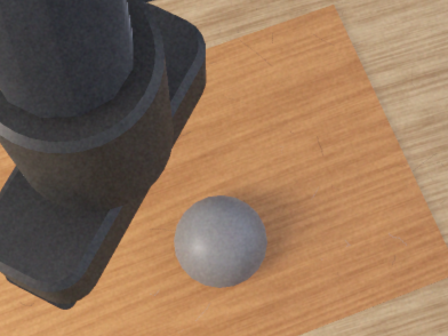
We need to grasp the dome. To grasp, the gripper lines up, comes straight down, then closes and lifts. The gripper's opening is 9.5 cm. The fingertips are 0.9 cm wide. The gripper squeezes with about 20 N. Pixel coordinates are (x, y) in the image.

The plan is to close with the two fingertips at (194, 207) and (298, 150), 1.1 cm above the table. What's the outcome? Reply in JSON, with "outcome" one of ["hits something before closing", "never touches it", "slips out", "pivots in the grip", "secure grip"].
{"outcome": "hits something before closing"}
